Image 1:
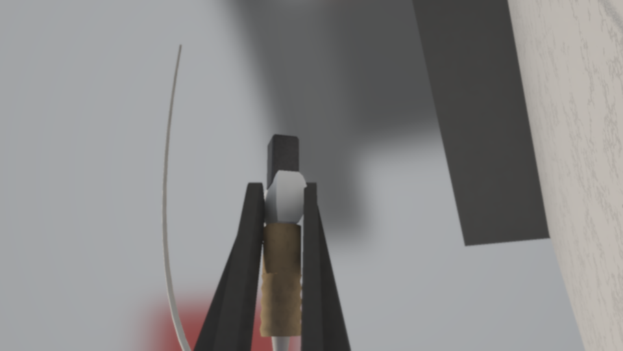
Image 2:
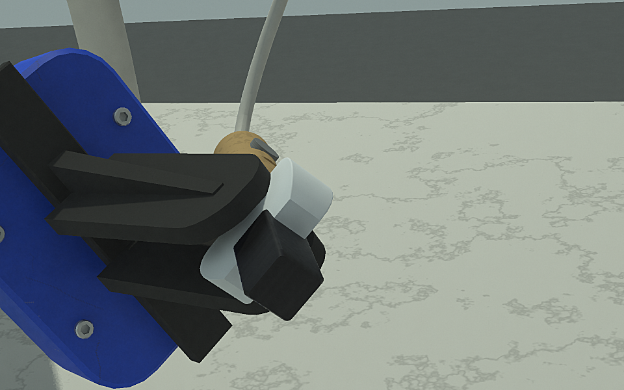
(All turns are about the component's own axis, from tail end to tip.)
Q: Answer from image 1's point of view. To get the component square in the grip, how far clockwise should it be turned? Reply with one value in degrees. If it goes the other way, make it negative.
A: -17

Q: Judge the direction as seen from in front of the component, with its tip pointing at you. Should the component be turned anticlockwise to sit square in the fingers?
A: No

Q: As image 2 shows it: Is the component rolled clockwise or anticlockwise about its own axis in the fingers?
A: Anticlockwise
